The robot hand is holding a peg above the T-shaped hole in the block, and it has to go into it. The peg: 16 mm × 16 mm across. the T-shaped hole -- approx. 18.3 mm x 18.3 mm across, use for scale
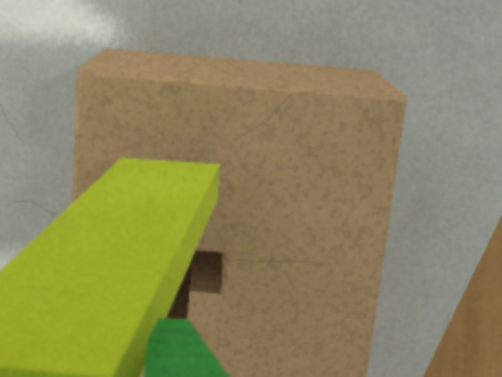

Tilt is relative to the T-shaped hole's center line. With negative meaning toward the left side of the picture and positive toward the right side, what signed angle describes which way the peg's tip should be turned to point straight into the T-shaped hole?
-5°

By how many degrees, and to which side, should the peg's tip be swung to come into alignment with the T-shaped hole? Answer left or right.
5 degrees, left

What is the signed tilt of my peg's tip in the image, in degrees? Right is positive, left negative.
5°

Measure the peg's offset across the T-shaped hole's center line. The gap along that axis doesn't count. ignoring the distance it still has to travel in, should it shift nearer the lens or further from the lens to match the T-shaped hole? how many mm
further from the lens, 18.0 mm

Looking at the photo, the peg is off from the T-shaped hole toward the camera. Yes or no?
Yes

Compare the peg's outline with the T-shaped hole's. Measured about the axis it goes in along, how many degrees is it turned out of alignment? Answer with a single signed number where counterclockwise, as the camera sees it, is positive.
+2 degrees

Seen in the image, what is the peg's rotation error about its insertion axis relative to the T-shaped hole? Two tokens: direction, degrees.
anticlockwise 2

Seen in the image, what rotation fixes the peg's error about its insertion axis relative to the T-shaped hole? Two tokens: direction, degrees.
clockwise 2
